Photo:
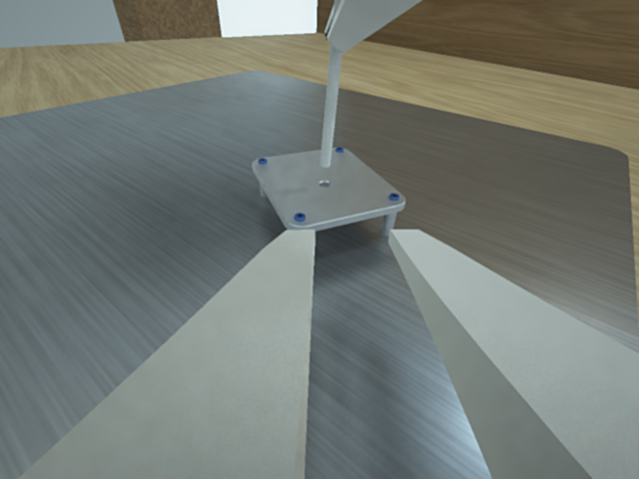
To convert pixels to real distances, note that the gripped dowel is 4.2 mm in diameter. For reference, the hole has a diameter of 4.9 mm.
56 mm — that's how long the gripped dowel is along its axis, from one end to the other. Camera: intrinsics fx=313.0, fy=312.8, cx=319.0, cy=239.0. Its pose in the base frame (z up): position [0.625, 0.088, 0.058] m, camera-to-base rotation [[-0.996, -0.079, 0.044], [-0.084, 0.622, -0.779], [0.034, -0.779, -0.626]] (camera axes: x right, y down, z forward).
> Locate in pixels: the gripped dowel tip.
[324, 165]

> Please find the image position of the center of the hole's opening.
[325, 183]

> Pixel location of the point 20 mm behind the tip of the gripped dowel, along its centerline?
[329, 115]

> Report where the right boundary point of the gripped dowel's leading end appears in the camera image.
[330, 166]

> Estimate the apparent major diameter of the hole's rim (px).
11

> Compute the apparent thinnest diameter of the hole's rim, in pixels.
5

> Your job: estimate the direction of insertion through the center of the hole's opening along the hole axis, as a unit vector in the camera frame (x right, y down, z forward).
[-0.03, 0.78, 0.63]

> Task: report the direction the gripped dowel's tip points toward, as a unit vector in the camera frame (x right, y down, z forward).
[-0.08, 0.81, 0.57]

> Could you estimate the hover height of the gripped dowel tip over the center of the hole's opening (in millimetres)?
10

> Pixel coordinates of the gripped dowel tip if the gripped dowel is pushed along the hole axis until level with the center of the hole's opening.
[323, 187]

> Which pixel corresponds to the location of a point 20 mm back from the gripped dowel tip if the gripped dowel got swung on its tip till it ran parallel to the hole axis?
[327, 116]

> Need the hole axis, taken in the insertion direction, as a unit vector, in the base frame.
[0.00, 0.00, -1.00]

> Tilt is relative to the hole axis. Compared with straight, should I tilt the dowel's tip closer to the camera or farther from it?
Farther from the camera.

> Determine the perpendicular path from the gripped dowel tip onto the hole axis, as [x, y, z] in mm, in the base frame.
[-0.3, -3.3, 0.0]

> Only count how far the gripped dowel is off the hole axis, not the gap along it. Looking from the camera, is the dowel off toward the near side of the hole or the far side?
Near side

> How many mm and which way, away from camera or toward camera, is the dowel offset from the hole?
3 mm toward the camera.

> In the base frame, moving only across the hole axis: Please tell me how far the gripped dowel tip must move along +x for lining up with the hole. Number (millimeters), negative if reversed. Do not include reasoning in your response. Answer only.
0

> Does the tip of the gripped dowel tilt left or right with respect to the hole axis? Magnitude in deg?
3° left

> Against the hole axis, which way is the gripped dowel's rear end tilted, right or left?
right

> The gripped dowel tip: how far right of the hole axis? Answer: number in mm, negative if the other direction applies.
0

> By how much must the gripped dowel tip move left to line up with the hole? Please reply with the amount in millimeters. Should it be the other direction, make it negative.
0
